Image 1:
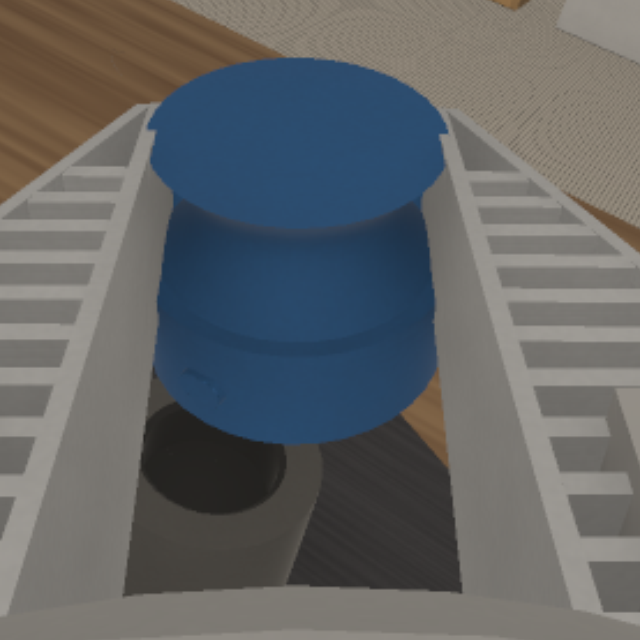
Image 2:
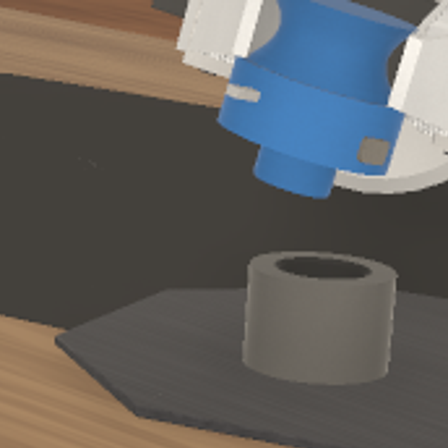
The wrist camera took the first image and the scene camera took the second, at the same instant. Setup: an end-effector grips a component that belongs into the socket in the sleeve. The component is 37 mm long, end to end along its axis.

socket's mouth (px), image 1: [212, 452]
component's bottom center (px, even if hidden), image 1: [296, 372]
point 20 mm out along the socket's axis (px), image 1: [240, 344]
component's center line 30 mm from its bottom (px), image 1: [298, 183]
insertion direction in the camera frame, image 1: [-0.25, 0.80, 0.55]
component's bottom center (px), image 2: [290, 185]
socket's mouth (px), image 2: [323, 268]
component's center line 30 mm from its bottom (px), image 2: [334, 38]
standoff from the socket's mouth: 16.0 mm
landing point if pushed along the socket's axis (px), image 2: [284, 264]
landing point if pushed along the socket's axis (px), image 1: [270, 456]

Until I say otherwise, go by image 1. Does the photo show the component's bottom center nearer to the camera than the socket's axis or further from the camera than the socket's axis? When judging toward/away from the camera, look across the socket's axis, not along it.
further

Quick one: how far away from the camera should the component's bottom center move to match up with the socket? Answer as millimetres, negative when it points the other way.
-1.9

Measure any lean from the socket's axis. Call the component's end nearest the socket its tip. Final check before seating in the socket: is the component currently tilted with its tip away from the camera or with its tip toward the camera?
It is tilted with its tip 5.4° away from the camera.

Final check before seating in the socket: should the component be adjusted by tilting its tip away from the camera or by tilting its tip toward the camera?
It should be adjusted by tilting its tip 5.4° toward the camera.

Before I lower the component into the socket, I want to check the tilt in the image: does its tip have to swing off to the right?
No

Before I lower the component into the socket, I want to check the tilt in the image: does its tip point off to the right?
Yes

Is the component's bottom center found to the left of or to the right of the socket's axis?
right

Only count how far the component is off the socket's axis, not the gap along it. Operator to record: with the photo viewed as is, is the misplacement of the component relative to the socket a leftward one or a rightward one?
Rightward

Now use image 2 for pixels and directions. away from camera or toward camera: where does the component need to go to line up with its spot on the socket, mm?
toward camera, 0.7 mm

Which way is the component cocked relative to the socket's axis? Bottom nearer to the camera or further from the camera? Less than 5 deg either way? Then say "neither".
neither
